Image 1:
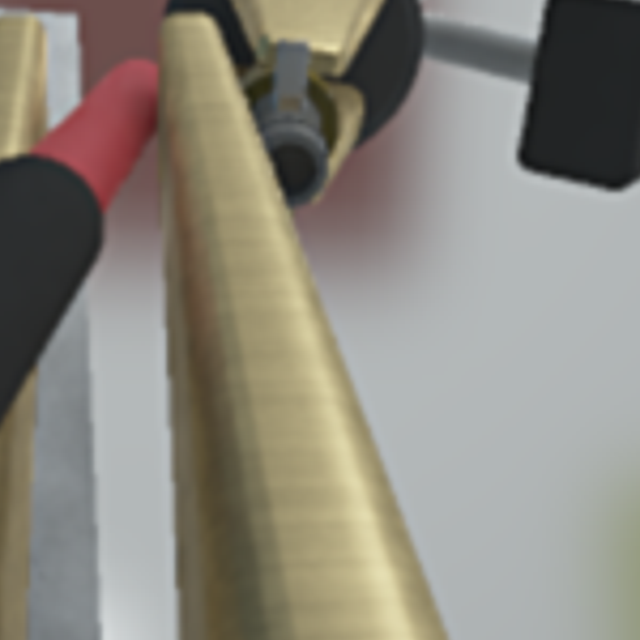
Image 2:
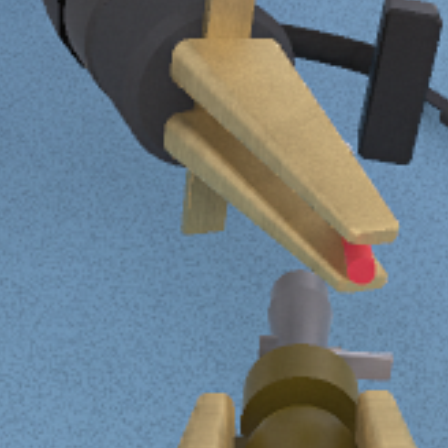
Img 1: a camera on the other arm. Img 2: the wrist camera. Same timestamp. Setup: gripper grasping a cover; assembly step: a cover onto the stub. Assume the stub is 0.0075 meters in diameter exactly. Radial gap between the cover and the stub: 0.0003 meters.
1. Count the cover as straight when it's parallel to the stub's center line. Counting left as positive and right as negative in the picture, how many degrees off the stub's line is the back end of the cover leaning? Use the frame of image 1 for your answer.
3°

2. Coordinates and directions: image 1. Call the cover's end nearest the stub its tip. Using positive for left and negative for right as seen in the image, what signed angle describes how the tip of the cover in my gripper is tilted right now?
-3°

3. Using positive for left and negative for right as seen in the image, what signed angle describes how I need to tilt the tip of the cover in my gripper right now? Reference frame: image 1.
3°

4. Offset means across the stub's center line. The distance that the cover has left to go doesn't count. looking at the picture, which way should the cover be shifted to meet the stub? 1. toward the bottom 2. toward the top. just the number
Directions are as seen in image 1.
2

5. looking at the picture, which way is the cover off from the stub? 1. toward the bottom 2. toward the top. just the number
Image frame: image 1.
1

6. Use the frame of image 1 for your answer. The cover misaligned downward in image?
Yes

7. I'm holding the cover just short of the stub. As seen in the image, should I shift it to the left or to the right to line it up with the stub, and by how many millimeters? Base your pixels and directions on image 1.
To the left, 15 mm

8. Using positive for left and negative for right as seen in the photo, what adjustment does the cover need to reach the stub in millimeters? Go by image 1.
+15 mm
